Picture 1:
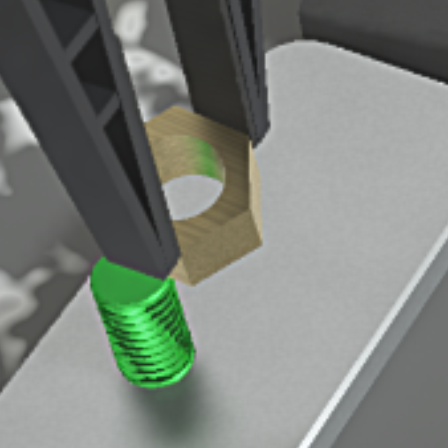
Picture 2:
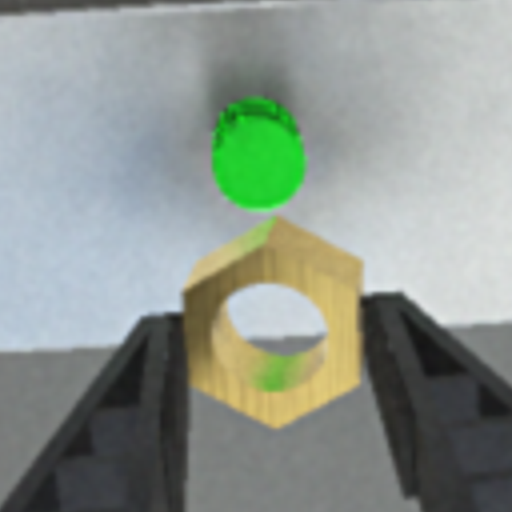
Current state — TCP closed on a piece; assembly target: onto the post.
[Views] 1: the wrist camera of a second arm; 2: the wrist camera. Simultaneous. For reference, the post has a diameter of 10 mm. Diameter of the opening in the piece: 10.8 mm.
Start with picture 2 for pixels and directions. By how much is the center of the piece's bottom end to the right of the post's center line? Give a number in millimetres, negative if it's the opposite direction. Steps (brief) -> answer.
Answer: Leading end at [282, 304], post at [259, 166]
Gap along the axis ≈ 14.4 mm
Pushed straight on, it lands at [277, 266]
Its miss has a component of 17.0 px to the right
Scale that way ≈ 9.59 px/mm
Offset = 17.0 / 9.59 = 1.8 mm
Answer: +1.8
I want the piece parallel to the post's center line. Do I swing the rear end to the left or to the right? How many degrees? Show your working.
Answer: Leading end at [282, 304]
10 mm back along its center line: [267, 344]
If it were straight, that would be at [286, 334]
The difference has a component of 18.8 px to the left
At about 11.02 px/mm, that's 18.8 / 11.02 = 1.7 mm
Its rear end leans asin(1.7 / 10) = 10° that way, so its leading end points to the right
Answer: Right, 10°
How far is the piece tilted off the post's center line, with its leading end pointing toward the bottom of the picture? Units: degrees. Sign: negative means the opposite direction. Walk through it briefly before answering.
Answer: Leading end at [282, 304]
10 mm back along its center line: [267, 344]
If it were straight, that would be at [286, 334]
The difference has a component of 10.6 px toward the bottom of the picture
At about 10.52 px/mm, that's 10.6 / 10.52 = 1.0 mm
Its rear end leans asin(1.0 / 10) = 6° that way, so its leading end points toward the top of the picture
Answer: -6
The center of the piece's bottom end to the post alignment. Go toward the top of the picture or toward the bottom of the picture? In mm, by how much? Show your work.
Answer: Leading end at [282, 304], post at [259, 166]
Gap along the axis ≈ 14.4 mm
Pushed straight on, it lands at [277, 266]
Its miss has a component of 100.8 px toward the bottom of the picture
Scale that way ≈ 9.35 px/mm
Offset = 100.8 / 9.35 = 10.8 mm
Answer: Up, 10.8 mm
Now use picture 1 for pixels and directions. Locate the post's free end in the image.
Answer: [129, 275]
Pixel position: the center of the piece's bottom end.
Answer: [191, 216]
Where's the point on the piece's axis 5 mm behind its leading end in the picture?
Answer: [182, 193]
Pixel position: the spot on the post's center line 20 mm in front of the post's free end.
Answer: [92, 160]
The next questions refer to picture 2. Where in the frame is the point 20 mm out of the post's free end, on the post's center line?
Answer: [264, 208]
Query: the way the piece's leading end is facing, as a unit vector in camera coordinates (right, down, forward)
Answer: [0.11, -0.31, 0.95]
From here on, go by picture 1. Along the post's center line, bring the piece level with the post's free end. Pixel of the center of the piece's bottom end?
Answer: [213, 296]
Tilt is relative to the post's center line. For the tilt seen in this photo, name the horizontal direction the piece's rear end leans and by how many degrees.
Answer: Left, 3°
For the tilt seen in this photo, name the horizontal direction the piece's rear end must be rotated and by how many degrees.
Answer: Right, 3°
